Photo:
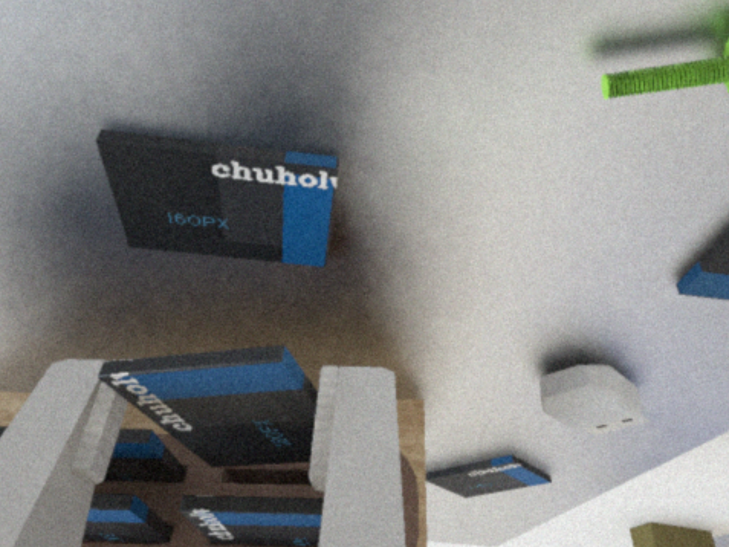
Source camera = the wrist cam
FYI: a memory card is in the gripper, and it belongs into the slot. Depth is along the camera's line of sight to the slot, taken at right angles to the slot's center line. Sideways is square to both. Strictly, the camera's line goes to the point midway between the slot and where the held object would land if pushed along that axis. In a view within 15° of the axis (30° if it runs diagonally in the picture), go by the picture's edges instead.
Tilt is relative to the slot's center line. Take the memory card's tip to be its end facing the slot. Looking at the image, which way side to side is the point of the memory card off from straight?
Right
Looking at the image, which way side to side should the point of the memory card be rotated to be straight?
Left
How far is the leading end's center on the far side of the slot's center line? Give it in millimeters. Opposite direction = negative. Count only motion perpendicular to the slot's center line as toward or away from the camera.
-1.2
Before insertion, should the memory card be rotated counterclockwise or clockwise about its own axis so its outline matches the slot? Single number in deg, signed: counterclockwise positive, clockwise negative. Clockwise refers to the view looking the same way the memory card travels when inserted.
1
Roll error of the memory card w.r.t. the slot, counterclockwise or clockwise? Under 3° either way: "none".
none
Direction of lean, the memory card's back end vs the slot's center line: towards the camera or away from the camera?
away
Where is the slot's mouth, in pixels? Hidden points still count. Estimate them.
[291, 476]
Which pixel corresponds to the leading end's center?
[283, 457]
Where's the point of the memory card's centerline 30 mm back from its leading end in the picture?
[195, 368]
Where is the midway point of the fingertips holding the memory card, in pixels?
[227, 369]
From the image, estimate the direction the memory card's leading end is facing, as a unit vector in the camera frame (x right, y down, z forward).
[0.24, 0.67, 0.70]
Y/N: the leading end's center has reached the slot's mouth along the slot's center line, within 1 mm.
no
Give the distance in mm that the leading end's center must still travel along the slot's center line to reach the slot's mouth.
13.4 mm
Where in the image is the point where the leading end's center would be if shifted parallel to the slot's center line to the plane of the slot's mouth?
[294, 482]
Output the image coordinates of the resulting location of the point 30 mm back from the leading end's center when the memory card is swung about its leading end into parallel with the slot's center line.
[249, 375]
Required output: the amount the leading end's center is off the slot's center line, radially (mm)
1.2 mm
